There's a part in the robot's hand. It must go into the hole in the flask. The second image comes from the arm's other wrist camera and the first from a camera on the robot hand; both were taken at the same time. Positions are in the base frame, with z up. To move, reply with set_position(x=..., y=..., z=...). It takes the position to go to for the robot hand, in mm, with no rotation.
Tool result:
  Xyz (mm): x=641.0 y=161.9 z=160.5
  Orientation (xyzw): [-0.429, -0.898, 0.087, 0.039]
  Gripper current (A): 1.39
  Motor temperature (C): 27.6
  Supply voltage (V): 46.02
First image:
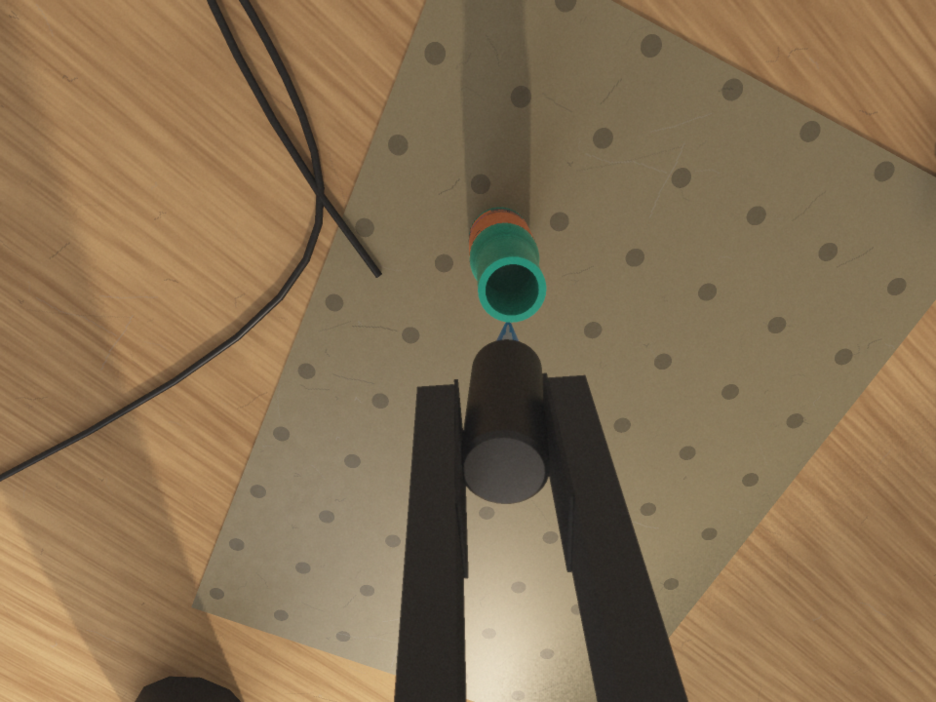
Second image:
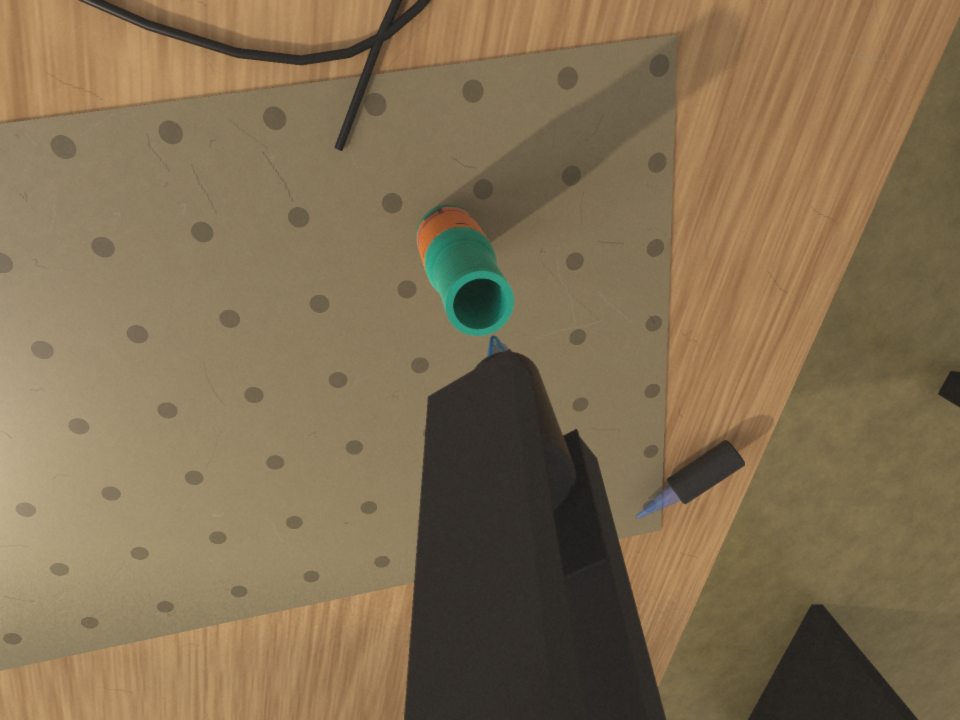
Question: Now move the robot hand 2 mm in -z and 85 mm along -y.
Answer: set_position(x=641.0, y=76.9, z=158.5)
